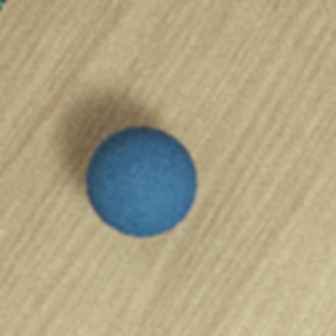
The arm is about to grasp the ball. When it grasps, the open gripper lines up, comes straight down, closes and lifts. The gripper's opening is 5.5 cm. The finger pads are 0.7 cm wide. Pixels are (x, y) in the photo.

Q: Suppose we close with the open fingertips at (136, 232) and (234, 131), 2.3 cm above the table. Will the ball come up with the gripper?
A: No.
